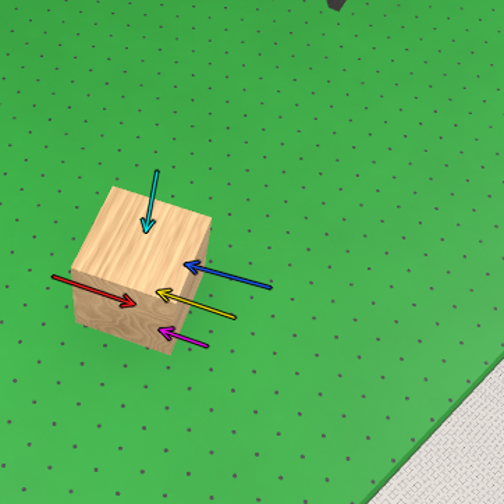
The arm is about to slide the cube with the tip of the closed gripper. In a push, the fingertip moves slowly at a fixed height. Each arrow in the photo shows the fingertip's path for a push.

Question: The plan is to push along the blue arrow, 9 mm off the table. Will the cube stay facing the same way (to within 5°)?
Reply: No
